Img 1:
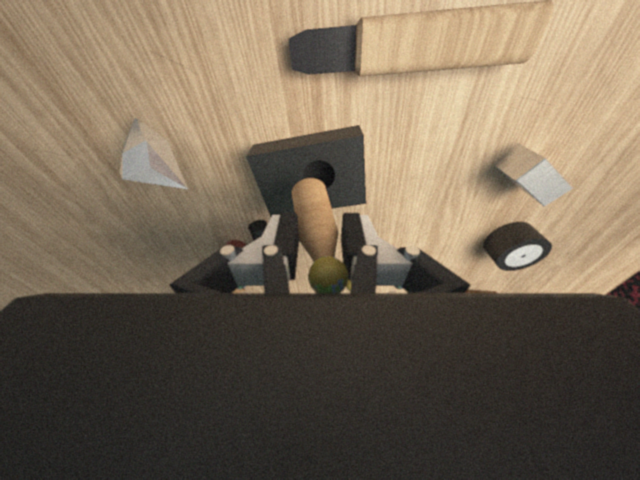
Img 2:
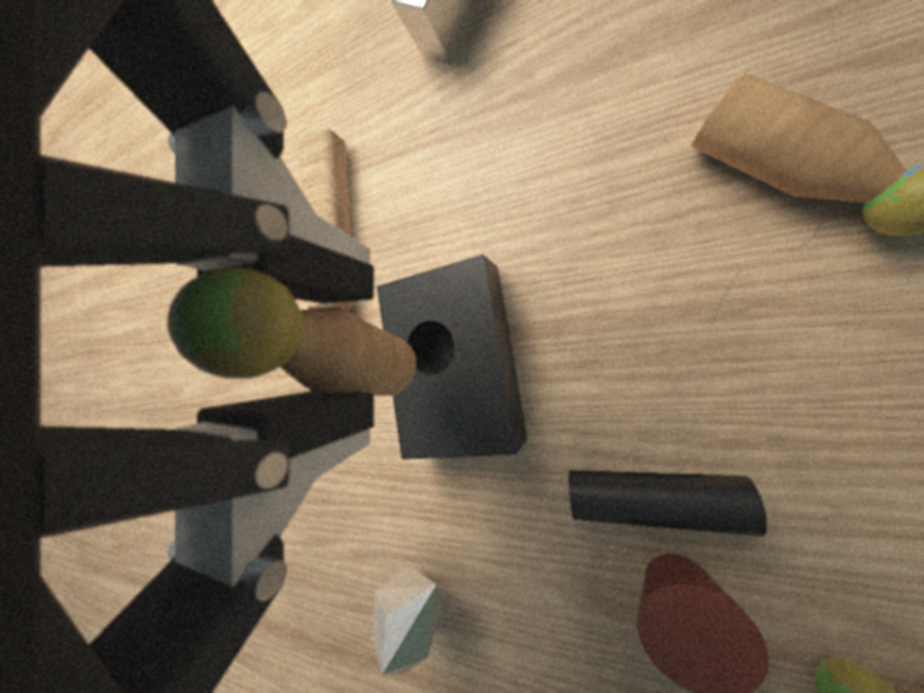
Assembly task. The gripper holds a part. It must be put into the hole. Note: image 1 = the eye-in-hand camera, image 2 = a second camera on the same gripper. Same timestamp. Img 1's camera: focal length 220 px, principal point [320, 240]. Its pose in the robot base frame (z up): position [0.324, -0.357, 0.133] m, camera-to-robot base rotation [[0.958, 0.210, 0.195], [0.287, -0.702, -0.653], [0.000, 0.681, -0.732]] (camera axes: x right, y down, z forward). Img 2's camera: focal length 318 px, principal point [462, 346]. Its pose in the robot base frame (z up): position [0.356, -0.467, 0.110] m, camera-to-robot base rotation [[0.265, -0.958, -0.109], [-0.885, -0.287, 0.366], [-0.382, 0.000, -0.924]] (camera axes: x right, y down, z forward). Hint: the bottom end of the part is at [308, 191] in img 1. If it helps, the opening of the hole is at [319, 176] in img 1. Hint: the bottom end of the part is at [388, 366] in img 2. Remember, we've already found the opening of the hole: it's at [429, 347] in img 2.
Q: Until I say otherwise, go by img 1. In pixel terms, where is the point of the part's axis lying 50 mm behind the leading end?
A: [328, 278]

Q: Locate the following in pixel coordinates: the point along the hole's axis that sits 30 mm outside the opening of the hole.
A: [319, 204]

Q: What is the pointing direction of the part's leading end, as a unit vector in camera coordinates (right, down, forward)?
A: [-0.18, -0.79, 0.58]

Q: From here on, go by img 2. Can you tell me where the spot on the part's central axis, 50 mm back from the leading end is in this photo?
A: [237, 323]

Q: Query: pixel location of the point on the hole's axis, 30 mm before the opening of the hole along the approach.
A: [376, 348]

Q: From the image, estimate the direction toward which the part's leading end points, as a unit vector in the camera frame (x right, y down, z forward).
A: [0.20, 0.18, 0.96]

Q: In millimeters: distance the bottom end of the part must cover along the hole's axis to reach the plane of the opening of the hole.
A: 21.6 mm

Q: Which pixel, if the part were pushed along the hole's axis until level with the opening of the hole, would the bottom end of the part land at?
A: [424, 362]

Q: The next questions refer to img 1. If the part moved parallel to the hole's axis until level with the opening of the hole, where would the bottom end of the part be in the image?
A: [310, 172]

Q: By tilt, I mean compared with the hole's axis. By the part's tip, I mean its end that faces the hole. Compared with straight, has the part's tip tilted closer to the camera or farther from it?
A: Closer to the camera.

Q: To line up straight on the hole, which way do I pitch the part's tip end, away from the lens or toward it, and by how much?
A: Away from the lens, 10°

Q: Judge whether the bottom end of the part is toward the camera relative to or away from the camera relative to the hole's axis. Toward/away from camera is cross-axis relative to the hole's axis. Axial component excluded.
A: toward

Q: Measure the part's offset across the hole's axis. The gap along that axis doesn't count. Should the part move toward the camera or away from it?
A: away

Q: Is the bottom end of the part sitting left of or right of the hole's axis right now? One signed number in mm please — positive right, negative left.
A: -5.5

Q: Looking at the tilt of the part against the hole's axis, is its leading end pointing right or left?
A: left

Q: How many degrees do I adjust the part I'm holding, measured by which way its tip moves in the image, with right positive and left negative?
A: 11°

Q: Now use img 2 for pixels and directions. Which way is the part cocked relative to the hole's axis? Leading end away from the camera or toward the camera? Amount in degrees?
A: away, 11 deg

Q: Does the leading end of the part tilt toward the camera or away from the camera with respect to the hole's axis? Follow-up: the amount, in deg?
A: away, 11 deg

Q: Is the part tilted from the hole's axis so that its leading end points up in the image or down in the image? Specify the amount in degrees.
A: down, 10 deg

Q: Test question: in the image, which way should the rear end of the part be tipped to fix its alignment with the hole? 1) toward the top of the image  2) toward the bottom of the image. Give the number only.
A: 2
